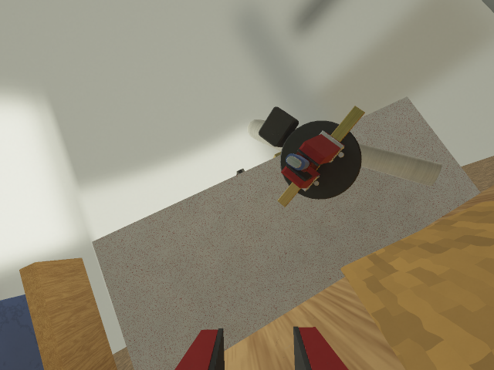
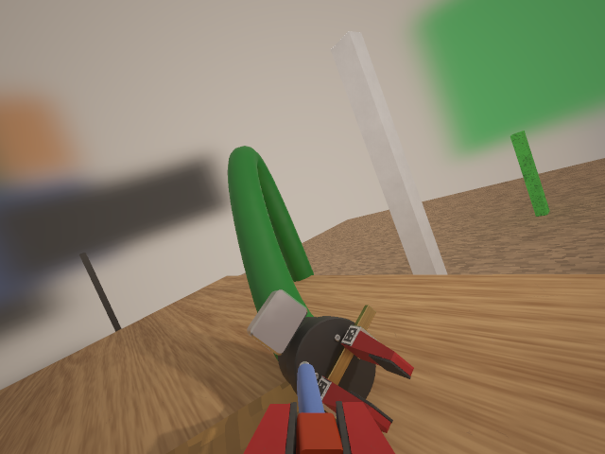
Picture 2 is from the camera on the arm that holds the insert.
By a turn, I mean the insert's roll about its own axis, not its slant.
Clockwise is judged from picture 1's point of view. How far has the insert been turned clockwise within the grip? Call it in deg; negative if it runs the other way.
-5
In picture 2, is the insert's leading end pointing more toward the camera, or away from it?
Away
